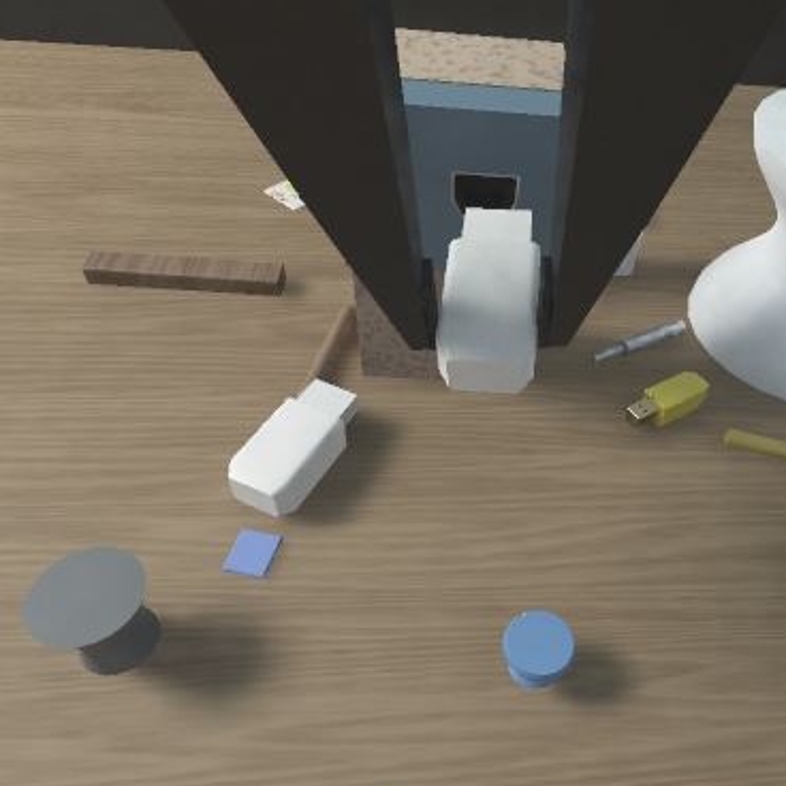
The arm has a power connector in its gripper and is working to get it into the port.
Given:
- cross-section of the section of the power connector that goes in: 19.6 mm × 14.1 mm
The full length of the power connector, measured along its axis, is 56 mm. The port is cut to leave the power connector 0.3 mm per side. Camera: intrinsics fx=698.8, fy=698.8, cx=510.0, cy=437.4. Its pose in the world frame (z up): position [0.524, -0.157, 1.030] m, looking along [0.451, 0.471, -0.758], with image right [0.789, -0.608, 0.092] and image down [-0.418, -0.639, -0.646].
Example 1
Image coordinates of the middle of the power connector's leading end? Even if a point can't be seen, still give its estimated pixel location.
(499, 227)
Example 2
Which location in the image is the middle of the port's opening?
(484, 196)
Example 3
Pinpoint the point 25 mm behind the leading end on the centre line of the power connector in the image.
(493, 288)
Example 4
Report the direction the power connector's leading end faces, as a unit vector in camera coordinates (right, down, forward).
[0.06, -0.85, 0.52]
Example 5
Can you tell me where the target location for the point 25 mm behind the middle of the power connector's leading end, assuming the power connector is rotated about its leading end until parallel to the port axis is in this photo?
(500, 278)
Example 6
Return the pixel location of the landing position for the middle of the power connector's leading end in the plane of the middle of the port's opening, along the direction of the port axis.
(498, 189)
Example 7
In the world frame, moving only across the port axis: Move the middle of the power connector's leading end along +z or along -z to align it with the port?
-z
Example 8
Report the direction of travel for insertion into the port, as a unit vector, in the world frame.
[0.59, 0.81, 0.00]
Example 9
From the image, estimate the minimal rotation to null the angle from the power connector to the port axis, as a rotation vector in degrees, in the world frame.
[-8, 6, 4]
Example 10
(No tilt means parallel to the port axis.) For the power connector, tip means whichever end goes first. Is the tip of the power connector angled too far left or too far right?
Too far right
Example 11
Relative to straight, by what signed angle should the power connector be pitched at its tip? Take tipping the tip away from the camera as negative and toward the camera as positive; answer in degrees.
-9°
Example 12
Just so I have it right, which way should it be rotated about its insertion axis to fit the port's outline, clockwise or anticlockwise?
Clockwise
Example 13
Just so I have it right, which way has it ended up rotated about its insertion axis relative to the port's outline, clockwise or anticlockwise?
Anticlockwise
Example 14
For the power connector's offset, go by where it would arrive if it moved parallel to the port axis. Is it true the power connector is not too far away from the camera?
Yes
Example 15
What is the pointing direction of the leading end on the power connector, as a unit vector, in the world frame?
[0.64, 0.75, 0.16]
